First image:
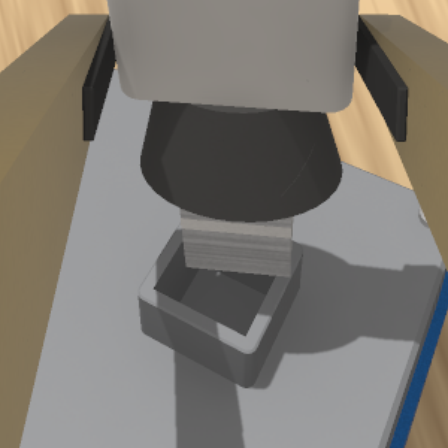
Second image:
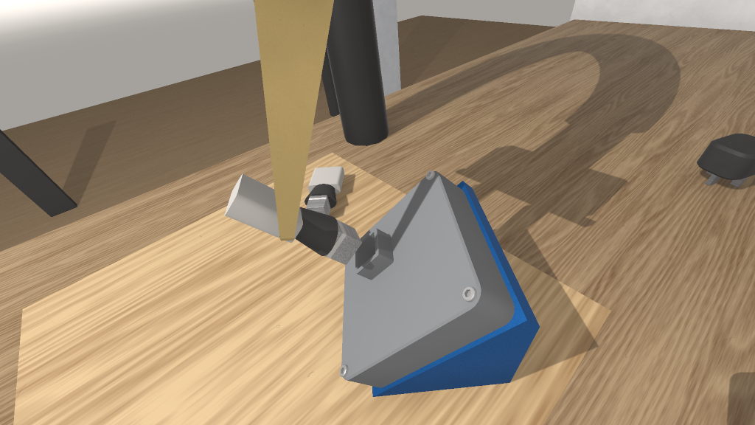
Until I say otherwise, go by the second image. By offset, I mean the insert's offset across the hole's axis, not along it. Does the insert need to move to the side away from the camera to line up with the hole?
No

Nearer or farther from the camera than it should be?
farther

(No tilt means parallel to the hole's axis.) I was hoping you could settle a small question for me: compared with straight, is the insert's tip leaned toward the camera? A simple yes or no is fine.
No

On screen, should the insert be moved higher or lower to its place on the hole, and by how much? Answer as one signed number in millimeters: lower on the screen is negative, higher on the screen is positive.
+1.9 mm

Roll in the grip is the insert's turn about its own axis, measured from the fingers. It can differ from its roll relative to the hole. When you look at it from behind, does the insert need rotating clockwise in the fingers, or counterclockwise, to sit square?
counterclockwise

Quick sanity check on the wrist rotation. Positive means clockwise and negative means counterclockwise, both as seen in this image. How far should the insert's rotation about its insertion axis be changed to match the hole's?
21°

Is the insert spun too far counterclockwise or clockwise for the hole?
Counterclockwise
